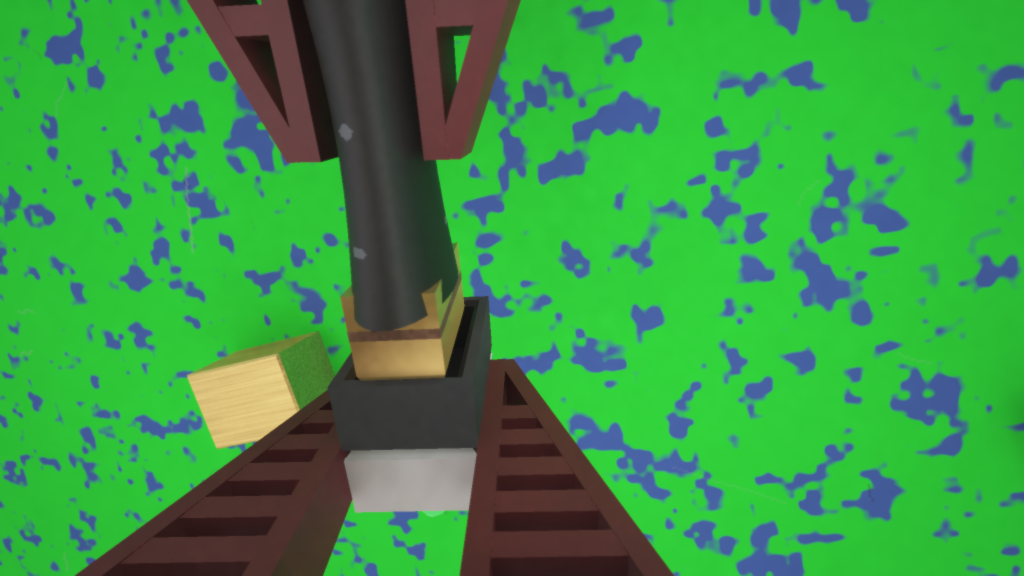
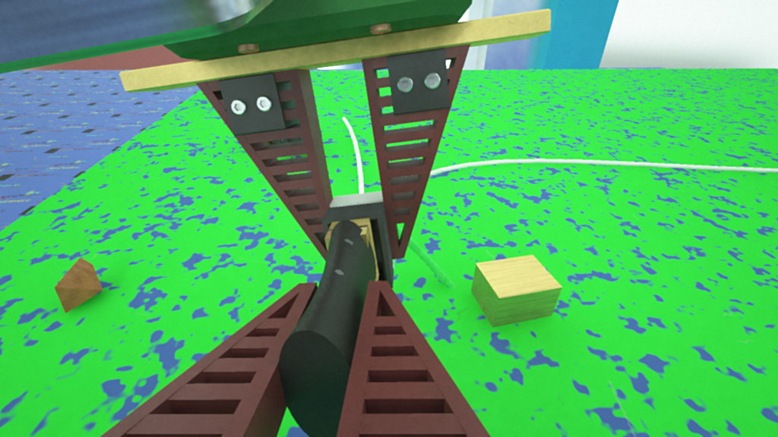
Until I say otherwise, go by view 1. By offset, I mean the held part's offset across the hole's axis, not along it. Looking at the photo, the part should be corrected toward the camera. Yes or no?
No

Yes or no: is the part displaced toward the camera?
Yes

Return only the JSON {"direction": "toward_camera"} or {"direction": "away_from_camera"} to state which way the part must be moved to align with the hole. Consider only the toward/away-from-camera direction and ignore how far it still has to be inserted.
{"direction": "away_from_camera"}

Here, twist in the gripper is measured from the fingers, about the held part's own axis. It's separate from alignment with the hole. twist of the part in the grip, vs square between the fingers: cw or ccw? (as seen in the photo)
ccw

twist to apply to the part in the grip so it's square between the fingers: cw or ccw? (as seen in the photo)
cw

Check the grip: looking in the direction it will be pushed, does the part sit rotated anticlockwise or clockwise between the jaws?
It sits rotated anticlockwise between the jaws.

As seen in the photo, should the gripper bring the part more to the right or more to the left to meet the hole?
It should bring it more to the right.

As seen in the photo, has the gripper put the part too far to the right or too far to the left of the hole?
It has put it too far to the left.

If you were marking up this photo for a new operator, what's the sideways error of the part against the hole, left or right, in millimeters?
Left, 1 mm
